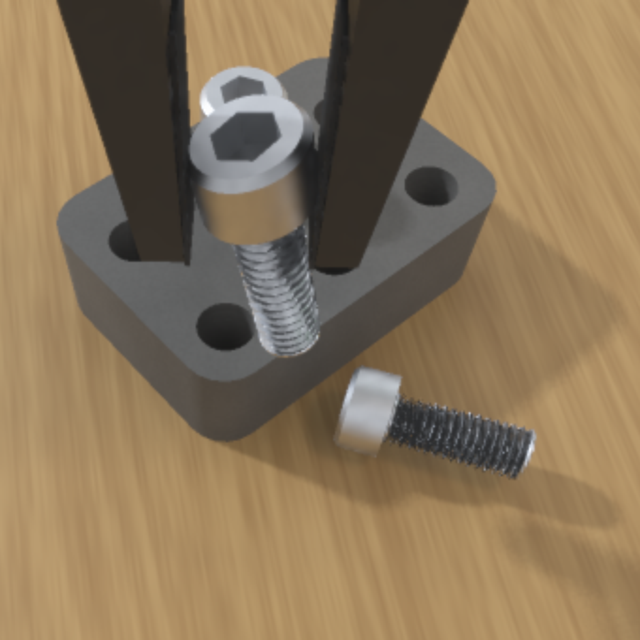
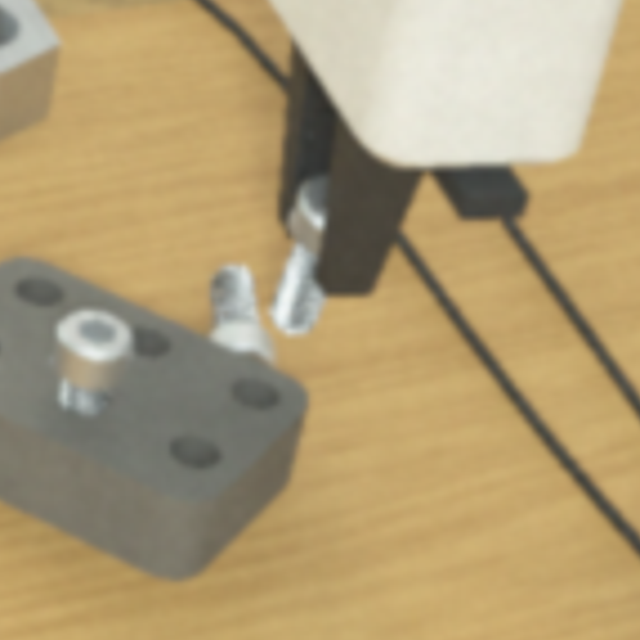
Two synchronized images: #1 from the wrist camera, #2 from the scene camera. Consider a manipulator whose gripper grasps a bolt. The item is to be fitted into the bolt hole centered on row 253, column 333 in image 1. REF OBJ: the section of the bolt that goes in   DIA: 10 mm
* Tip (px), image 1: [290, 333]
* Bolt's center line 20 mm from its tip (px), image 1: [267, 234]
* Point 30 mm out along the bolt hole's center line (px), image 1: [361, 98]
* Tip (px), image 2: [292, 317]
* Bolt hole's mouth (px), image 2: [146, 342]
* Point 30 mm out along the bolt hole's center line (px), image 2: [171, 220]
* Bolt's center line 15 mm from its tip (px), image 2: [311, 268]
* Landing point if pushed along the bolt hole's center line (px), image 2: [282, 360]
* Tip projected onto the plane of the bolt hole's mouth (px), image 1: [285, 375]
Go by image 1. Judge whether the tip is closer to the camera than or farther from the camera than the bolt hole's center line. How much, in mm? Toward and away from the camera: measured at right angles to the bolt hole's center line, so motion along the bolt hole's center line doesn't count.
28.5 mm closer
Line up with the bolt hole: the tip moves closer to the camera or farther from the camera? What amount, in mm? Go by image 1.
28.5 mm farther
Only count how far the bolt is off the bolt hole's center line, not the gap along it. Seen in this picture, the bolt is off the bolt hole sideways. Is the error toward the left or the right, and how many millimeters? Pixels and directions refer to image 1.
Toward the left, 5.2 mm
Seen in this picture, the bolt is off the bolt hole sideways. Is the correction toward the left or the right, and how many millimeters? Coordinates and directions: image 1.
Toward the right, 5.2 mm
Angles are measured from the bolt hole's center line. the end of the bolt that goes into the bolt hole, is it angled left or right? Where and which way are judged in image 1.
right
